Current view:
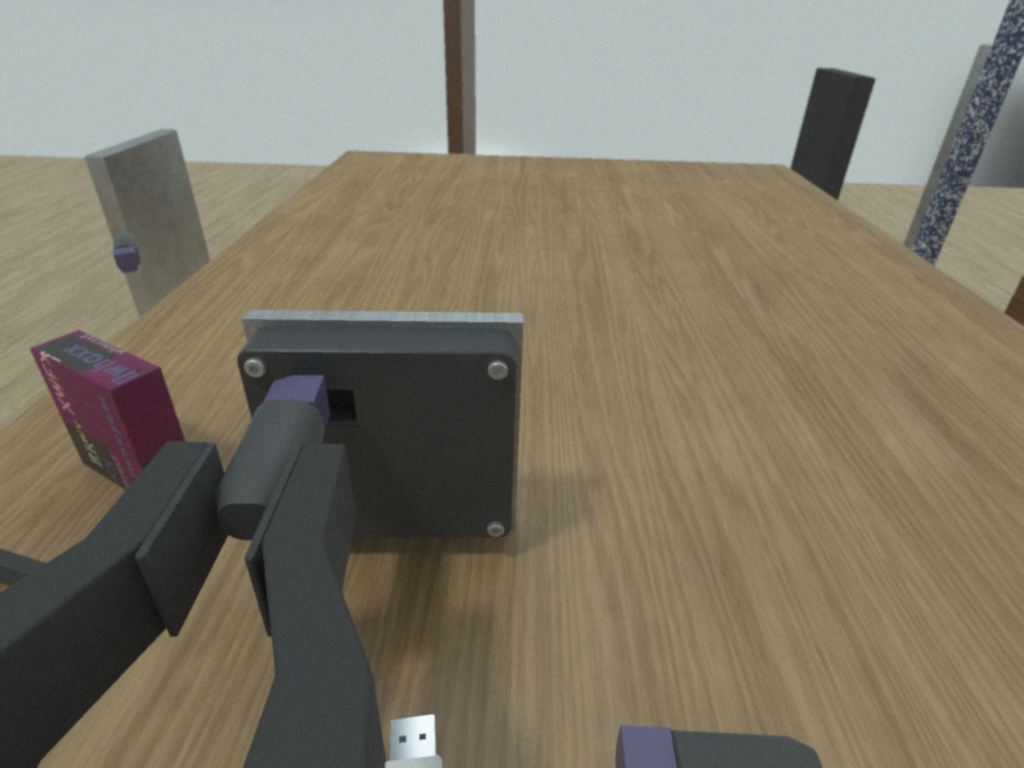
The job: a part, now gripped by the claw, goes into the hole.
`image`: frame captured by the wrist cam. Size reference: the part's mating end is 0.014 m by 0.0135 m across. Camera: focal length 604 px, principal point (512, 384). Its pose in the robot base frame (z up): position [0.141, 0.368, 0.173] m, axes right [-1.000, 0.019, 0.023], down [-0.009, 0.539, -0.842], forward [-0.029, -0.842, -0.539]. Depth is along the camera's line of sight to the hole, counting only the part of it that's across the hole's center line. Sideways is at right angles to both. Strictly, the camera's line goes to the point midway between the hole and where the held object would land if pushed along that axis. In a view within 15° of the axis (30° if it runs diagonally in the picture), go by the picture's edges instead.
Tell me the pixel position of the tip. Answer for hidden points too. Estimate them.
(302, 394)
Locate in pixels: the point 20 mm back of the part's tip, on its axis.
(283, 438)
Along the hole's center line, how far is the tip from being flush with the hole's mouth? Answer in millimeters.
6.0 mm
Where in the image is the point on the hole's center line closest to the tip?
(326, 420)
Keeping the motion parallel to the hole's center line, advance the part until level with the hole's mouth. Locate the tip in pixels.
(307, 383)
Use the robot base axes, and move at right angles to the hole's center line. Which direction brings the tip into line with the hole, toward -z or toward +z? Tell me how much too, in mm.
-z, 9.1 mm
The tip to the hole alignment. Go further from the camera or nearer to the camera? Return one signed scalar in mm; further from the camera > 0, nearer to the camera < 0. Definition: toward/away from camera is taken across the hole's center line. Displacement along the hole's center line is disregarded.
5.6
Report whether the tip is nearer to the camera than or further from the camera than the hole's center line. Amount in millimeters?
nearer, 5.6 mm
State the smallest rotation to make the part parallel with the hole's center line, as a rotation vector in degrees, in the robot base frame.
[1, 0, -2]
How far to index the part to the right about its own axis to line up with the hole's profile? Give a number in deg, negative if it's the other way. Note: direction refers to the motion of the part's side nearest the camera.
-1
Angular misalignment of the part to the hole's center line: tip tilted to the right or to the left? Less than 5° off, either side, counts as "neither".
neither
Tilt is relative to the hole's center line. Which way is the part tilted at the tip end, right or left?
Left
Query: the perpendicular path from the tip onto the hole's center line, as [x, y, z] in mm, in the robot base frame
[-5.6, 0.0, -9.1]
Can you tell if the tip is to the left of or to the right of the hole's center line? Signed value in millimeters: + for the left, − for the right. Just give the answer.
9.2
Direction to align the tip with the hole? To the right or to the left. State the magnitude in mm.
right, 9.2 mm
